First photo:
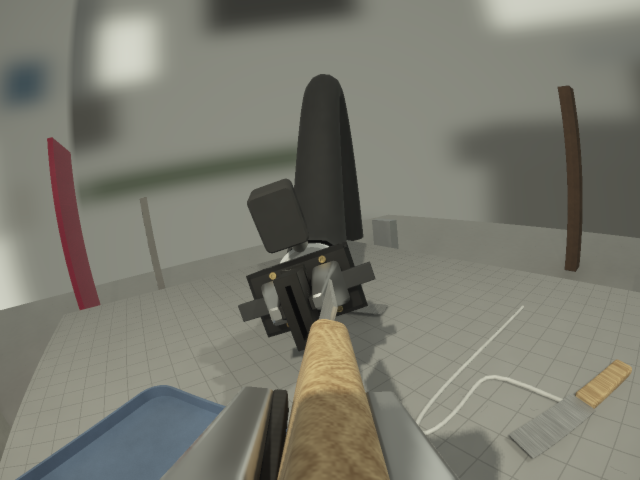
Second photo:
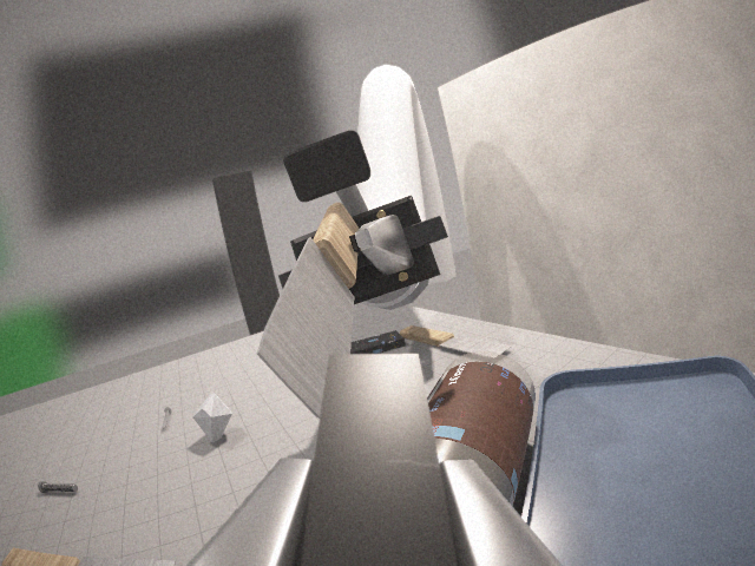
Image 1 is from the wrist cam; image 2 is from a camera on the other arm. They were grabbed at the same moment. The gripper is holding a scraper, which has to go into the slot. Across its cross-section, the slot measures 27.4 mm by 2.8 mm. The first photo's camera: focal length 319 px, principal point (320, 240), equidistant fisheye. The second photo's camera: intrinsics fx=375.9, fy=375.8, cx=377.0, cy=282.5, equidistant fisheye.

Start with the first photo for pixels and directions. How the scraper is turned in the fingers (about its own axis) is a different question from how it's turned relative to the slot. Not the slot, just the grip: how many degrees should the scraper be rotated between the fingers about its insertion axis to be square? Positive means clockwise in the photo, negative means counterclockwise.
-11.8°
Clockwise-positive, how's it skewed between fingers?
+11.8°
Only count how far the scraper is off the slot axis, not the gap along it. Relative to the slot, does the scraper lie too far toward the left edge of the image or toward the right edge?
It lies too far toward the right edge.
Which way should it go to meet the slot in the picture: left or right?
Left
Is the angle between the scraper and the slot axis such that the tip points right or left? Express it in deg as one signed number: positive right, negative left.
0.0
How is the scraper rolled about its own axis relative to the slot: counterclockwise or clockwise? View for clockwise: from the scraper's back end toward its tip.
Clockwise
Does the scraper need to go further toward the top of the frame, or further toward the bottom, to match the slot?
Further toward the bottom
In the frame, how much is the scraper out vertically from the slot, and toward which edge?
5.2 mm, toward the top edge
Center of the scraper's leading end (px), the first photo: (322, 306)
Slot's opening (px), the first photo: (297, 313)
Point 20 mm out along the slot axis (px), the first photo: (293, 323)
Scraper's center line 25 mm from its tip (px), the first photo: (322, 319)
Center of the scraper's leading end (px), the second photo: (301, 400)
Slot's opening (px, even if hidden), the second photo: (373, 442)
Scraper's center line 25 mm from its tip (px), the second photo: (317, 330)
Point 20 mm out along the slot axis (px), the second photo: (372, 370)
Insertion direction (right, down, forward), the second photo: [0.02, 0.41, -0.91]
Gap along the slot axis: 9.2 mm
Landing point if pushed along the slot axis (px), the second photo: (294, 436)
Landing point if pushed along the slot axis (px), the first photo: (322, 302)
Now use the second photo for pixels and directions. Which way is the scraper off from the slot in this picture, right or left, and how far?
Left, 13.1 mm
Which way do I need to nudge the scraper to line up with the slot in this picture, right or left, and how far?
Right, 13.1 mm
